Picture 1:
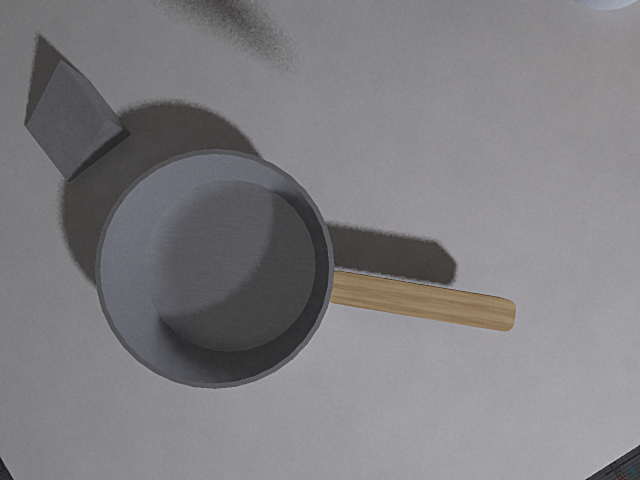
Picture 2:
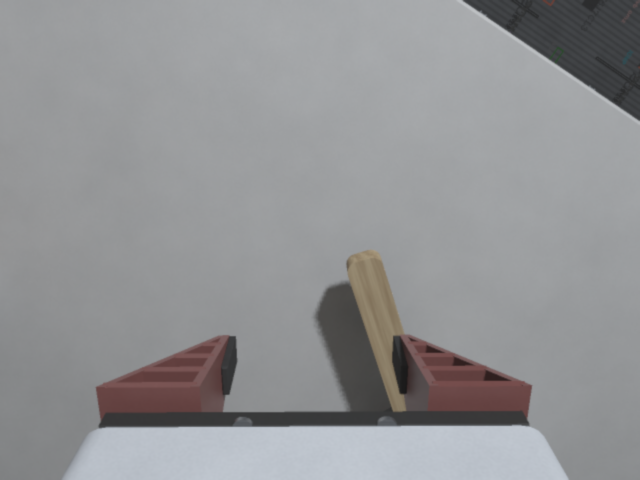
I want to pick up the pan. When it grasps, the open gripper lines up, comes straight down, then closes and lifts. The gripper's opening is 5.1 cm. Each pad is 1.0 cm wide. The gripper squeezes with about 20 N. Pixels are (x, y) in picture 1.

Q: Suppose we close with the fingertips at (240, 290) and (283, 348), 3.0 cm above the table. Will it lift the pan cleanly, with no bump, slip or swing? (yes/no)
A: no
